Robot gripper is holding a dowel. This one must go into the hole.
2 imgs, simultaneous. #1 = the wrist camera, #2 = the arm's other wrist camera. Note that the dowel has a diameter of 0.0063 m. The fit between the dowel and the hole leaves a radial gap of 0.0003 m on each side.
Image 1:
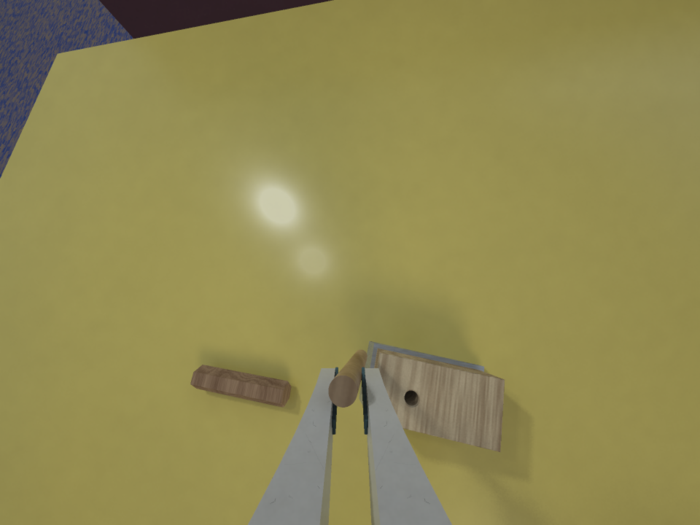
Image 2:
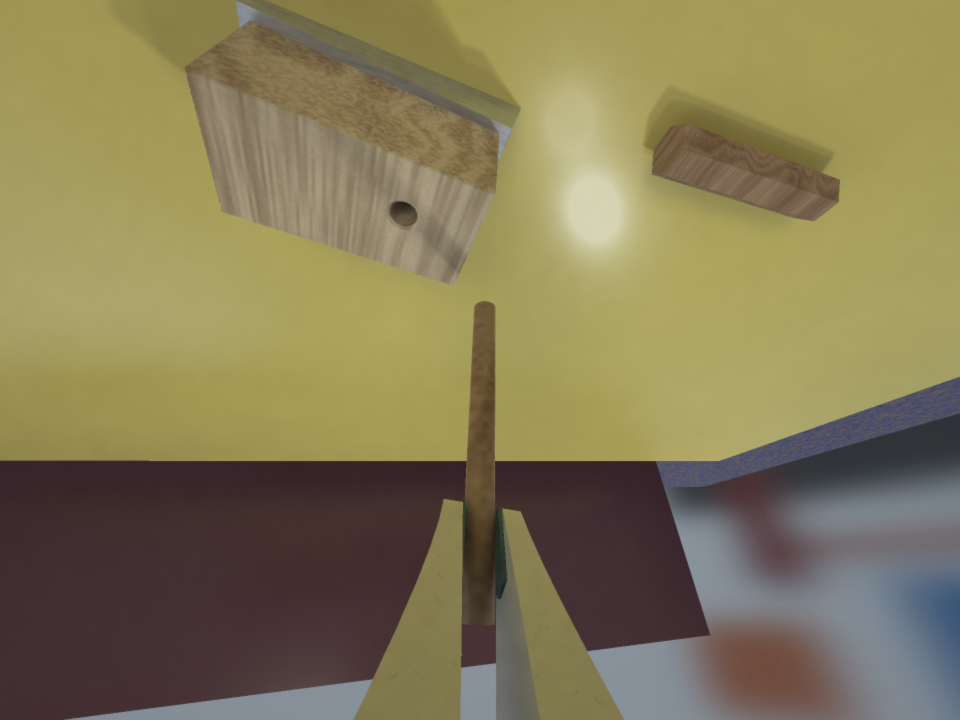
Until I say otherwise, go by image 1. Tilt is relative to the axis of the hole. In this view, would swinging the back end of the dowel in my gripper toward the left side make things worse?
Yes

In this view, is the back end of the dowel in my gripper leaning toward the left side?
Yes

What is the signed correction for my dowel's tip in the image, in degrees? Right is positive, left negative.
-2°

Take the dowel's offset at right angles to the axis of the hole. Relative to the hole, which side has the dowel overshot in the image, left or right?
Left

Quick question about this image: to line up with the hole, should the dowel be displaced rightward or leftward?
It should be displaced rightward.

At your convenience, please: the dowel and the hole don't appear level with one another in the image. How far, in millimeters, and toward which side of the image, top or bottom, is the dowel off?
Toward the top, 20.2 mm

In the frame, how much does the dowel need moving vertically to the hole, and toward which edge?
20.2 mm, toward the bottom edge

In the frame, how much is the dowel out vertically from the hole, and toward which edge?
20.2 mm, toward the top edge
